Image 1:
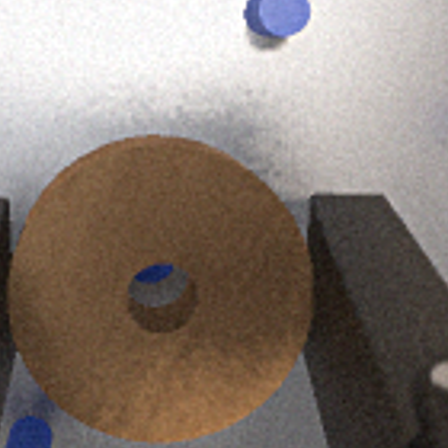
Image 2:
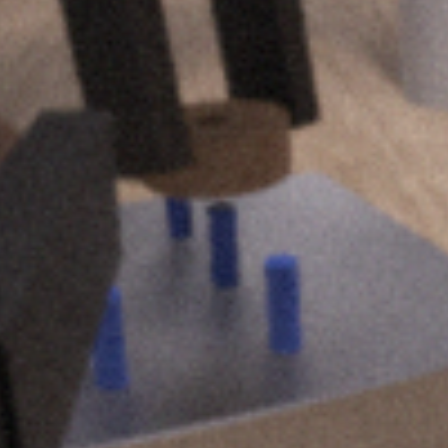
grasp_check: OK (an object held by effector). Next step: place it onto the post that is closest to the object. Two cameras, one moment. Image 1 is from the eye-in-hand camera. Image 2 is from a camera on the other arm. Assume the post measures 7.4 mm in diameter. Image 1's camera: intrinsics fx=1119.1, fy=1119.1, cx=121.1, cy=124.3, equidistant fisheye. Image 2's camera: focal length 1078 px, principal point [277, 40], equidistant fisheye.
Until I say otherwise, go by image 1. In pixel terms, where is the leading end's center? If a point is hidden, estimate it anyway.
[155, 274]

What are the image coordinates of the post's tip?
[148, 258]

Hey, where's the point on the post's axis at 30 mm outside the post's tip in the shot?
[154, 309]

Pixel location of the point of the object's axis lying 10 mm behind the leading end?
[160, 291]

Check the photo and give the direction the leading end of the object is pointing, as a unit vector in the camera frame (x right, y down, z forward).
[-0.03, -0.08, 1.00]

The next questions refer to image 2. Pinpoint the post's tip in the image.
[221, 206]

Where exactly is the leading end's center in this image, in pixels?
[216, 173]

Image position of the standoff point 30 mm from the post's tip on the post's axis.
[214, 90]

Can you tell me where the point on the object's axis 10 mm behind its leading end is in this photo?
[212, 135]

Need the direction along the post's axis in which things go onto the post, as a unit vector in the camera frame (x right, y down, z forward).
[0.05, 0.98, 0.18]

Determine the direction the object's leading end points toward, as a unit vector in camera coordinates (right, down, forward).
[0.06, 0.98, 0.21]

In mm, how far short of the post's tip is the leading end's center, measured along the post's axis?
9 mm

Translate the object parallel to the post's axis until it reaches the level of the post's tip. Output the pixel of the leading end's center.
[218, 207]

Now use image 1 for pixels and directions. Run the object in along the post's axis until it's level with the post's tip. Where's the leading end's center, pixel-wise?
[153, 261]
